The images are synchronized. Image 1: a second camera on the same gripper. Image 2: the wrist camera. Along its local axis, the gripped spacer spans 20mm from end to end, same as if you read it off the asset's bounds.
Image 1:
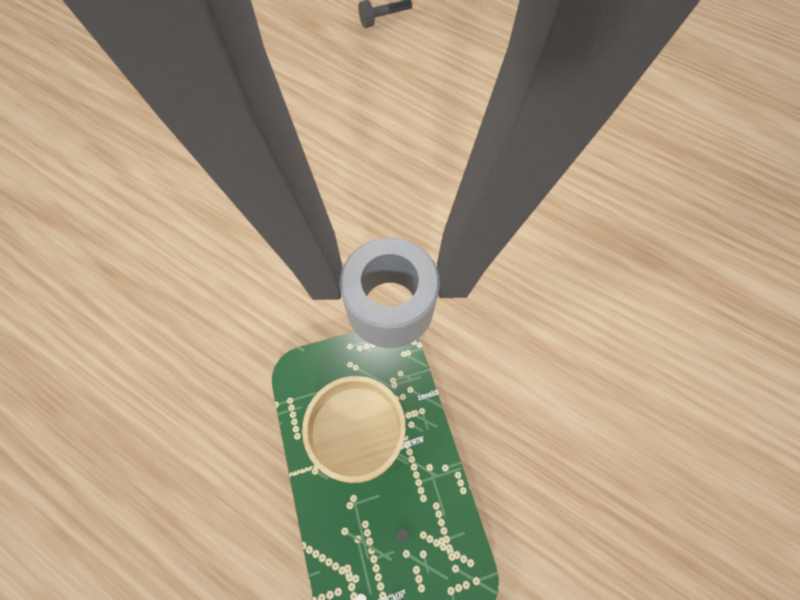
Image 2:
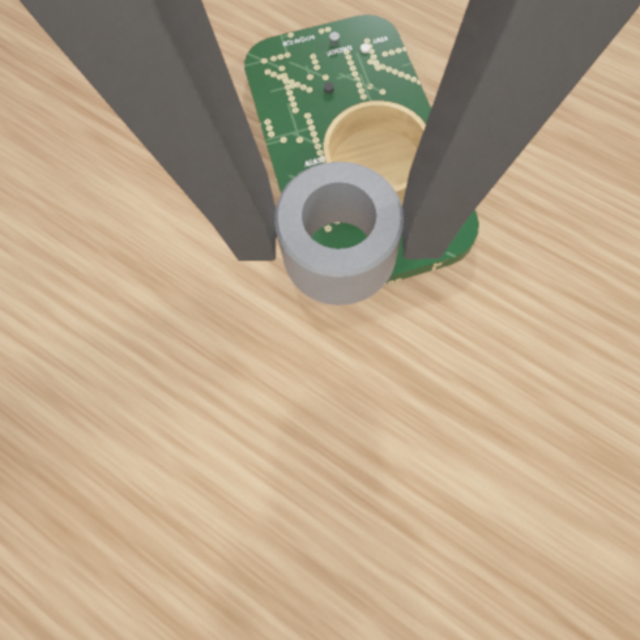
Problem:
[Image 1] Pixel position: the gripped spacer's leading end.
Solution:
(390, 306)

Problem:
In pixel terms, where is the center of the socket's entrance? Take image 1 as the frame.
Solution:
(354, 426)

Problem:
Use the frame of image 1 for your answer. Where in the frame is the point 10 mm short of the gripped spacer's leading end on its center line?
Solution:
(390, 293)

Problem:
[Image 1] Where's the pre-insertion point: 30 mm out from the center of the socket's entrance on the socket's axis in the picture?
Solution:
(348, 409)

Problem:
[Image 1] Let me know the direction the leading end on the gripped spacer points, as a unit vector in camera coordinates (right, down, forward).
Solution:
[-0.02, 0.39, 0.92]

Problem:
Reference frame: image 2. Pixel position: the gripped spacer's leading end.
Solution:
(339, 251)

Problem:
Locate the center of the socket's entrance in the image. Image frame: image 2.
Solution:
(378, 145)

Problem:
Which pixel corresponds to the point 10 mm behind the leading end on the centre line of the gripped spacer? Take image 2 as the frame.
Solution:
(339, 234)

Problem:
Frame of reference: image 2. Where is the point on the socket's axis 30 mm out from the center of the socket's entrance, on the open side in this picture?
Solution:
(381, 75)

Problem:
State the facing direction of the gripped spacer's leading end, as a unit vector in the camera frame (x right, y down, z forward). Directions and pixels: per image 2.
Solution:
[-0.02, 0.39, 0.92]

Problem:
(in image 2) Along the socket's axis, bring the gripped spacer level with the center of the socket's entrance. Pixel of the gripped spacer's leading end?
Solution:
(340, 264)

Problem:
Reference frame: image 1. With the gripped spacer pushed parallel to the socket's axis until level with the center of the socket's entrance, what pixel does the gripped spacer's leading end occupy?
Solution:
(389, 316)

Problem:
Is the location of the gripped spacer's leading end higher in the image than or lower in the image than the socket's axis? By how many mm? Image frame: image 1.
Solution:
36.3 mm higher

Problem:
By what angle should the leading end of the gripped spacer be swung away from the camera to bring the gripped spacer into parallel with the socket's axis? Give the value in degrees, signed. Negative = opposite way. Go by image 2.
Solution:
1

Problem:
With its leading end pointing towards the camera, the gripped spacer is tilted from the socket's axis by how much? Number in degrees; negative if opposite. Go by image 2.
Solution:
1
